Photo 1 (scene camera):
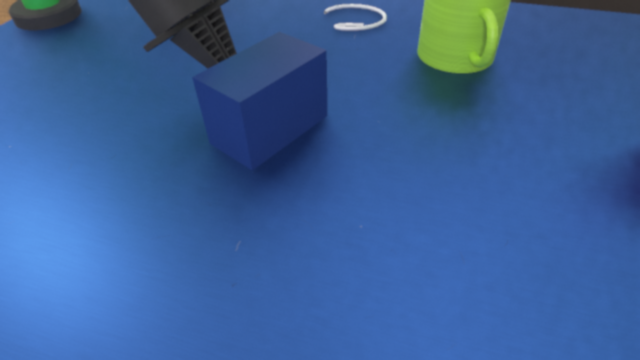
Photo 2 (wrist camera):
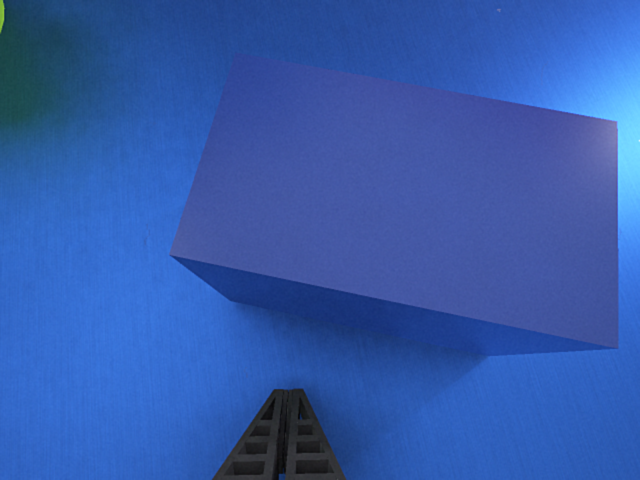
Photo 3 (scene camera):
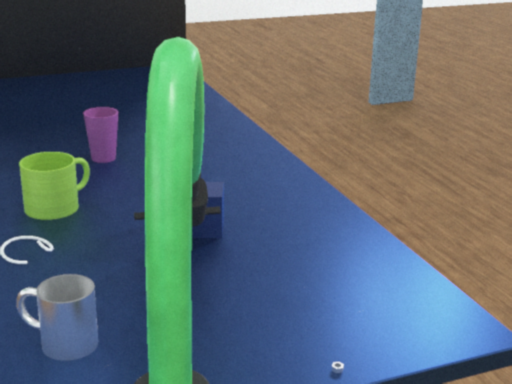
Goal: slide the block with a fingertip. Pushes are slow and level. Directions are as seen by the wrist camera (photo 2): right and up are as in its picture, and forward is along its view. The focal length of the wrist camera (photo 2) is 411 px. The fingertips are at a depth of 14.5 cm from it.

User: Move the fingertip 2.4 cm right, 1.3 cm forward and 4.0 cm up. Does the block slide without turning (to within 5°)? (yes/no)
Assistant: yes

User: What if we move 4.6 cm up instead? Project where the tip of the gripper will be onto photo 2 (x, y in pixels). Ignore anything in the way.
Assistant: (288, 265)

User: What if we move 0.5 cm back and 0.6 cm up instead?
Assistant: (287, 383)
